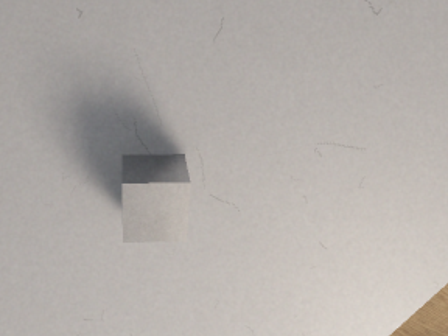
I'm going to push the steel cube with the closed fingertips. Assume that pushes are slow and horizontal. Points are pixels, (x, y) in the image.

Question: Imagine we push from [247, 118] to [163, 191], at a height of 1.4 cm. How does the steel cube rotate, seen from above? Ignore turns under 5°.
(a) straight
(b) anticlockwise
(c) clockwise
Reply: a
